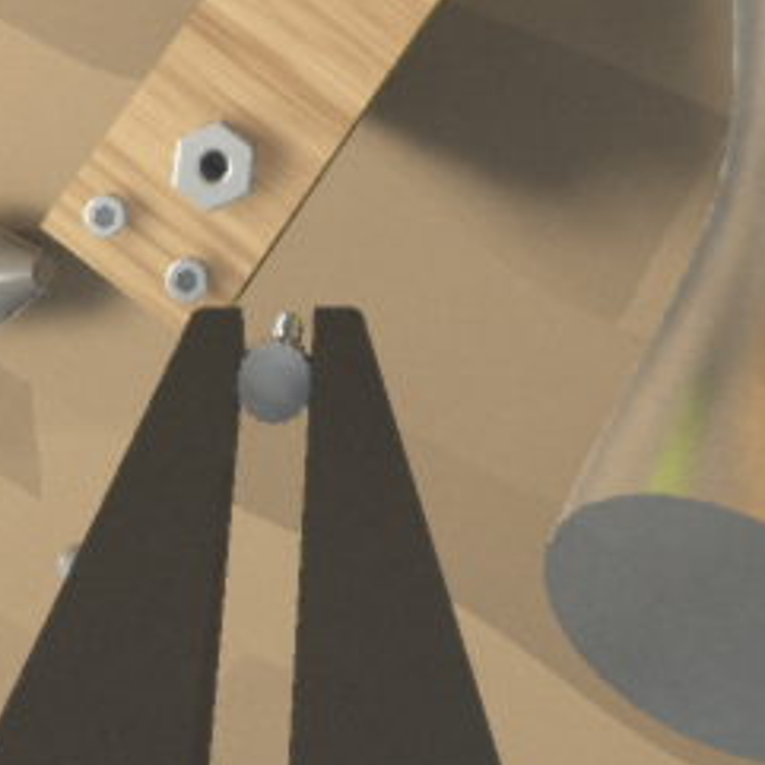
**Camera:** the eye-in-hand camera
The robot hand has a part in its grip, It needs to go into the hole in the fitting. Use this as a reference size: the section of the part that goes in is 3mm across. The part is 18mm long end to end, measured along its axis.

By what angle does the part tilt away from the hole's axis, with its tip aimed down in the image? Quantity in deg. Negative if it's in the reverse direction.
-1
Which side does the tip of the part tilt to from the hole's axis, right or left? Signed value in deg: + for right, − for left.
1
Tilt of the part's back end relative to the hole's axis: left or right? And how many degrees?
1 deg left
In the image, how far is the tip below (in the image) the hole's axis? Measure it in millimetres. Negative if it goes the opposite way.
14.5
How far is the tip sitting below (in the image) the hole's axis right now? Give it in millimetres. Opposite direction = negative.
14.5
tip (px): [289, 326]
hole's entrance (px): [213, 166]
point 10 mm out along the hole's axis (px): [202, 181]
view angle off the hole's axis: 11 deg
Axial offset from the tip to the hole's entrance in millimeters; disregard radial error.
Hard to tell from nearly end-on: roughly 2 to 20 mm. A side view would help.
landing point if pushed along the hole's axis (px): [295, 302]
